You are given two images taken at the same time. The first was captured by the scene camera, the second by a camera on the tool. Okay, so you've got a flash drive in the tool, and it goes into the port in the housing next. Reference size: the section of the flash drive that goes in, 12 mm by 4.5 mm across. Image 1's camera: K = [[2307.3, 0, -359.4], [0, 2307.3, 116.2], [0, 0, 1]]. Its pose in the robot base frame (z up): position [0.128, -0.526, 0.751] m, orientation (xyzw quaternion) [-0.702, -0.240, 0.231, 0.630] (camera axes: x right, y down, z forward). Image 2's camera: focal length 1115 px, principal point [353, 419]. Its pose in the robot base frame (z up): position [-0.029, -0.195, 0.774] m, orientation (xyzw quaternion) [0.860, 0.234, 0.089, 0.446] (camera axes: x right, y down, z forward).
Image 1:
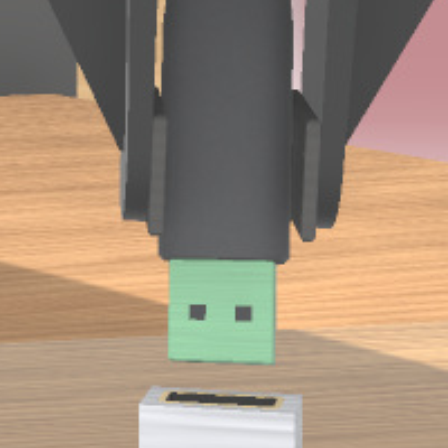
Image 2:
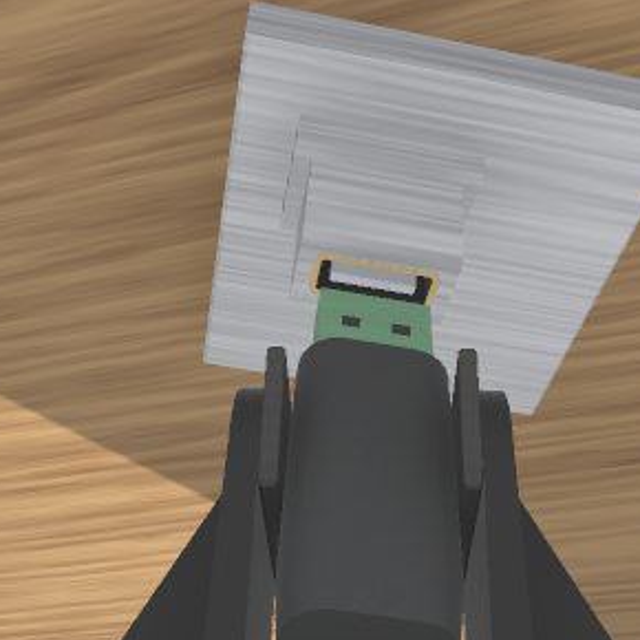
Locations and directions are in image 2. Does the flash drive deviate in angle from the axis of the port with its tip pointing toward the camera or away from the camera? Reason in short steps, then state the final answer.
Tip at [372, 312]
30 mm back along its center line: [369, 504]
If it were straight, that would be at [357, 555]
The difference has a component of 42.4 px toward the camera
At about 5.62 px/mm, that's 42.4 / 5.62 = 7.5 mm
Its back end leans asin(7.5 / 30) = 14° that way, so its tip points away from the camera
Answer: Away

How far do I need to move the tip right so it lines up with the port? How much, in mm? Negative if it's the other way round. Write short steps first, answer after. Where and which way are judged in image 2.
Tip at [372, 312], port at [373, 283]
Gap along the axis ≈ 4.4 mm
Pushed straight in, it lands at [374, 282]
Its miss has a component of 0.2 px right
Scale that way ≈ 9.02 px/mm
Offset = 0.2 / 9.02 = 0.0 mm
Answer: 0.0

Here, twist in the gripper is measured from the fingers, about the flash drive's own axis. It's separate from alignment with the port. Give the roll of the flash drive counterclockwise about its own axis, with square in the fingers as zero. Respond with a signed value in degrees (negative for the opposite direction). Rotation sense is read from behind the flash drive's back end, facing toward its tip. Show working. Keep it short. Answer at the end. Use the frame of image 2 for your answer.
Across its tip, its midline runs from [317, 303] to [426, 321]
Square in the fingers, that would run from [317, 312] to [427, 313]
So it's rolled about 11° clockwise
Answer: -11
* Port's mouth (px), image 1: [221, 399]
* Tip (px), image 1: [221, 362]
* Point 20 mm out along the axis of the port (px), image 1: [221, 231]
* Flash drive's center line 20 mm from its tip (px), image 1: [224, 193]
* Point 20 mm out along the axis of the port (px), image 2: [365, 430]
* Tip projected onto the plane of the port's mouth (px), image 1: [221, 399]
